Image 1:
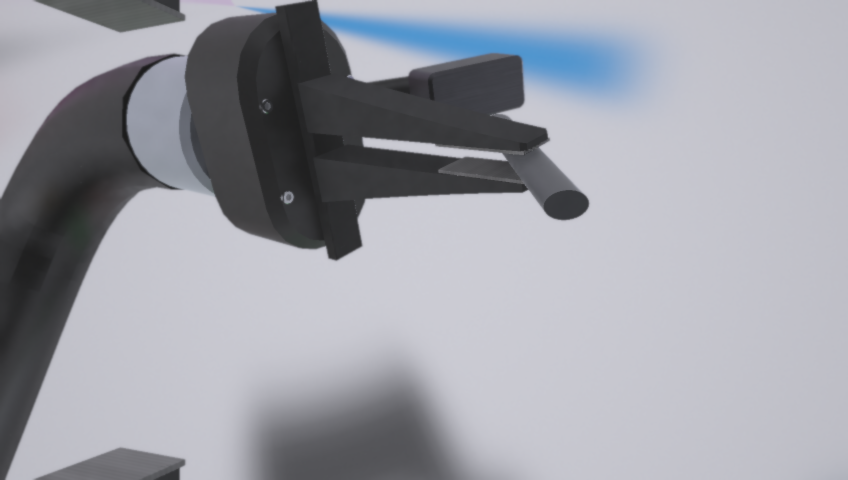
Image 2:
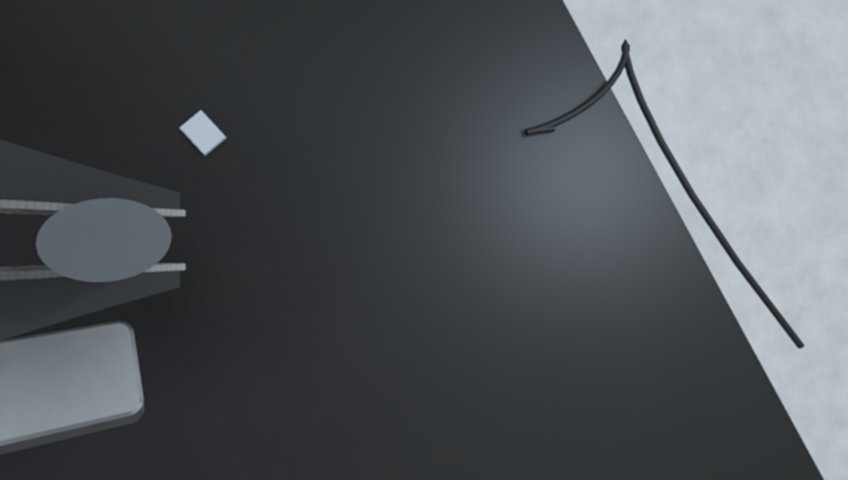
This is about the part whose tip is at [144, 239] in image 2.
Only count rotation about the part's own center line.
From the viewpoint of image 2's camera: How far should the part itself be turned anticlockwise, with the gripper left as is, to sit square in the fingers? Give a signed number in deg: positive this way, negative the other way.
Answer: -6
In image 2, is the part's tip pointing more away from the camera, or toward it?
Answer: away
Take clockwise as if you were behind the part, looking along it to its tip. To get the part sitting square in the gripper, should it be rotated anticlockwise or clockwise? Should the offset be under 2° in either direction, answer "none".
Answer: clockwise
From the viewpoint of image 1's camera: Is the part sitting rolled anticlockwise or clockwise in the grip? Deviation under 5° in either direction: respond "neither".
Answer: clockwise
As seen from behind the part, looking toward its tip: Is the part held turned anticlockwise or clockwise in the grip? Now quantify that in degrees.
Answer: anticlockwise, 6°
